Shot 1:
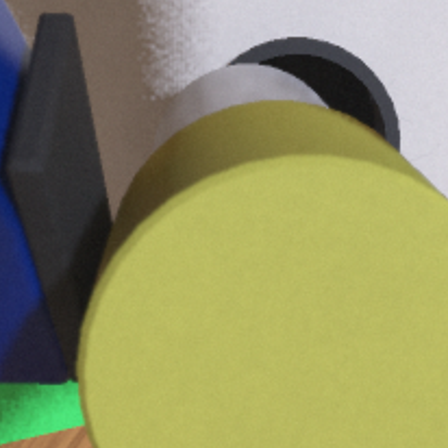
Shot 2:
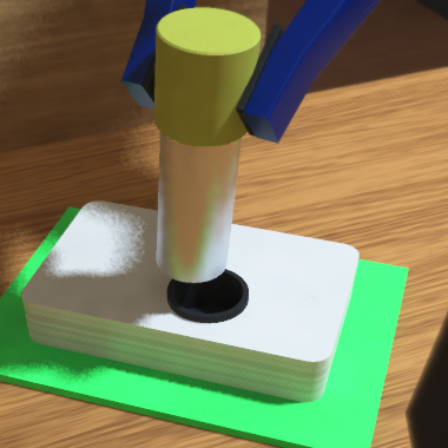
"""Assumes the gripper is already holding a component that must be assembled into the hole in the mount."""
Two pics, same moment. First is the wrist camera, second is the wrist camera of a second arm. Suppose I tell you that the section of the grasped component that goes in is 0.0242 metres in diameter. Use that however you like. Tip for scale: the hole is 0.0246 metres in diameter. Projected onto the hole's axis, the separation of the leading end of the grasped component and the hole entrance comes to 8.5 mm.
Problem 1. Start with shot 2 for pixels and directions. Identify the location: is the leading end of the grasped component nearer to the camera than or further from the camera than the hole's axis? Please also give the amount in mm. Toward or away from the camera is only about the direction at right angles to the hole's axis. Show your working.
Tip at (191, 264), hole at (207, 290)
Gap along the axis ≈ 8.5 mm
Pushed straight in, it lands at (191, 284)
Its miss has a component of 5.8 px further from the camera
Scale that way ≈ 1.77 px/mm
Offset = 5.8 / 1.77 = 3.3 mm
Answer: 3.3 mm further
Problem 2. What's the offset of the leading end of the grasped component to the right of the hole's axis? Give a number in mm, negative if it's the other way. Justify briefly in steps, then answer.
Tip at (191, 264), hole at (207, 290)
Gap along the axis ≈ 8.5 mm
Pushed straight in, it lands at (191, 284)
Its miss has a component of 17.0 px to the left
Scale that way ≈ 2.87 px/mm
Offset = 17.0 / 2.87 = 5.9 mm
Answer: -5.9
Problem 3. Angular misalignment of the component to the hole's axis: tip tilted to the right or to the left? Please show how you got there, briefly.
Tip at (191, 264)
50 mm back along its center line: (201, 125)
If it were straight, that would be at (193, 122)
The difference has a component of 8.6 px to the right
At about 3.41 px/mm, that's 8.6 / 3.41 = 2.5 mm
Its tail end leans asin(2.5 / 50) = 3° that way, so its tip points to the left
Answer: Left
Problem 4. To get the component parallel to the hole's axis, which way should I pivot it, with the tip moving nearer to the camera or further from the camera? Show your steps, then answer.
Tip at (191, 264)
50 mm back along its center line: (201, 125)
If it were straight, that would be at (193, 122)
The difference has a component of 2.9 px nearer to the camera
At about 1.64 px/mm, that's 2.9 / 1.64 = 1.8 mm
Its tail end leans asin(1.8 / 50) = 2° that way, so its tip points further from the camera
Answer: Nearer
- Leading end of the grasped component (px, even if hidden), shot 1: (246, 157)
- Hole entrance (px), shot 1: (296, 145)
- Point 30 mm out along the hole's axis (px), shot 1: (305, 189)
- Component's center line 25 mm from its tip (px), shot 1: (257, 198)
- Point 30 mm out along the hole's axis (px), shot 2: (210, 214)
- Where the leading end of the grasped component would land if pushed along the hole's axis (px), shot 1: (247, 146)
